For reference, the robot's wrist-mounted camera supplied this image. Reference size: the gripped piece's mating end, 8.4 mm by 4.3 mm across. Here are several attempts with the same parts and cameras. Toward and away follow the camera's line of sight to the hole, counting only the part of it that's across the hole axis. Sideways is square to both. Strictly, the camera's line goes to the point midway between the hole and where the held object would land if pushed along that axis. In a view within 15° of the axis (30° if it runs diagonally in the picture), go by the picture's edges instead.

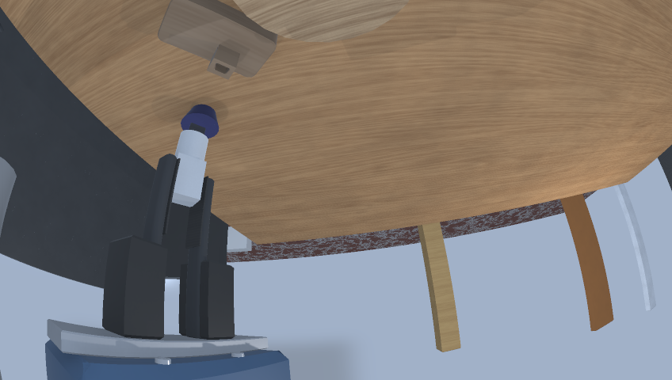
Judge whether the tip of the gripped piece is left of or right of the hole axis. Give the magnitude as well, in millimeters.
3.7 mm left
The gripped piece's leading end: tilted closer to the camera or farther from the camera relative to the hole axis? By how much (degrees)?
4.3° closer
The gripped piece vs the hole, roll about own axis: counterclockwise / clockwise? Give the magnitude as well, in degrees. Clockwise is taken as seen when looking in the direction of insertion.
4.0° clockwise
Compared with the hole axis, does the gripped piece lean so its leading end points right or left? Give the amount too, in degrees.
0.2° right
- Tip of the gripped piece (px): (197, 127)

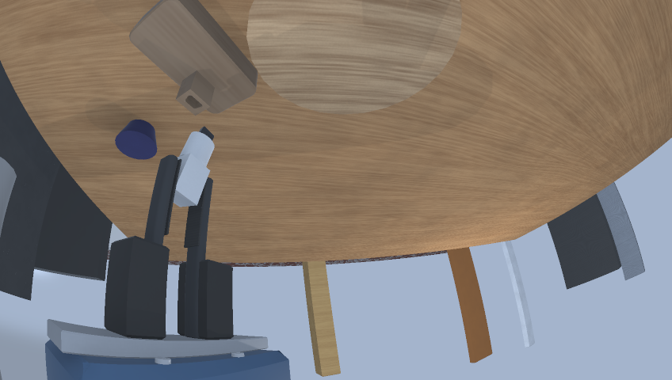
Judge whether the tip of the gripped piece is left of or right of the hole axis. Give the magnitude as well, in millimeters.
10.6 mm right
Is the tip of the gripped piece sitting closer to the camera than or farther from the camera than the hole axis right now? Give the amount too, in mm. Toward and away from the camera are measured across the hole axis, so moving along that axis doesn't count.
6.6 mm farther
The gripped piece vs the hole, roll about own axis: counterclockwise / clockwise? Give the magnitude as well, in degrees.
1.2° clockwise
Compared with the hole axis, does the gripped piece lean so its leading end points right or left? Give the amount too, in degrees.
13.3° right
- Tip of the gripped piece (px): (206, 132)

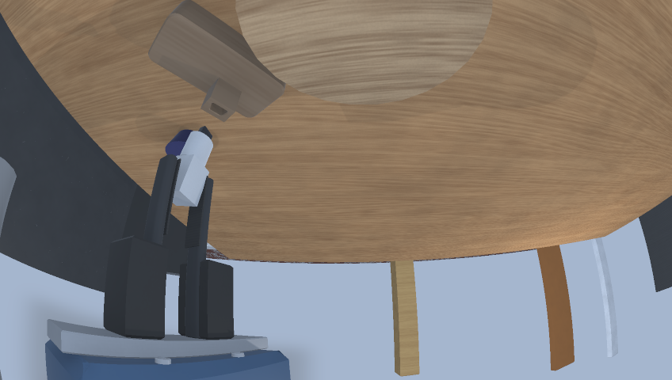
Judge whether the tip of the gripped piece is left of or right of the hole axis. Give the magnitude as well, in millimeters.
2.0 mm left
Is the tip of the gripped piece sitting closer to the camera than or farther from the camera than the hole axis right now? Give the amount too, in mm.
6.9 mm farther
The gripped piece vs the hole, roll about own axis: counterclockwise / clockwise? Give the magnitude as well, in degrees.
31.3° clockwise
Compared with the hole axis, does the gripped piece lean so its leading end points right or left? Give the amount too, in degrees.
5.7° right
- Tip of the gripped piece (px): (205, 131)

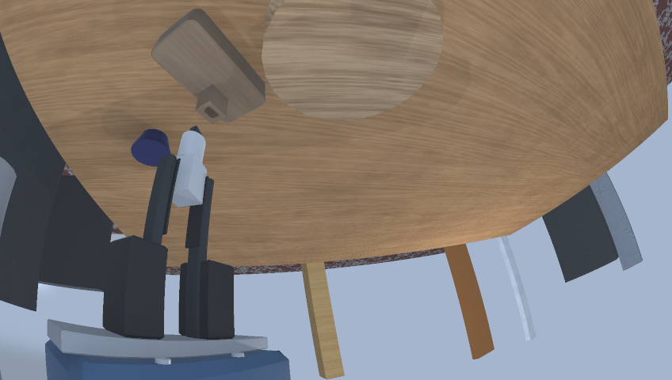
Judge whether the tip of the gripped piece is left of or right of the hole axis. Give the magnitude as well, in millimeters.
6.2 mm left
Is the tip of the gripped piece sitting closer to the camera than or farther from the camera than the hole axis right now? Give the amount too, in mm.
5.0 mm closer
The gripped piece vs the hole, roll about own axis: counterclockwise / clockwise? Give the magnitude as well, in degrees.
20.8° clockwise
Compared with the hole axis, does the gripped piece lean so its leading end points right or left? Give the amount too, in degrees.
2.8° right
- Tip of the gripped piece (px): (196, 131)

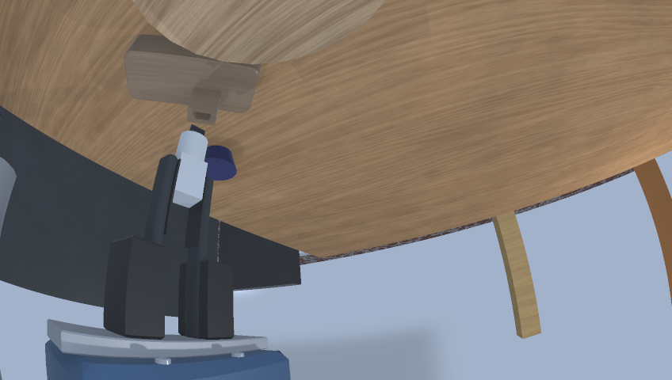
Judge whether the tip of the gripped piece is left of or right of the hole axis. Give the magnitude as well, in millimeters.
0.8 mm left
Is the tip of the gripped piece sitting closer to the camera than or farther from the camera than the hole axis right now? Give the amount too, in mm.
2.8 mm farther
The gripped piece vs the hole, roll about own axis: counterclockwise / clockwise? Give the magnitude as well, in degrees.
28.4° clockwise
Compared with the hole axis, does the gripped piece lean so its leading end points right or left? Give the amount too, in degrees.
0.8° right
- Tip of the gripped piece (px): (196, 129)
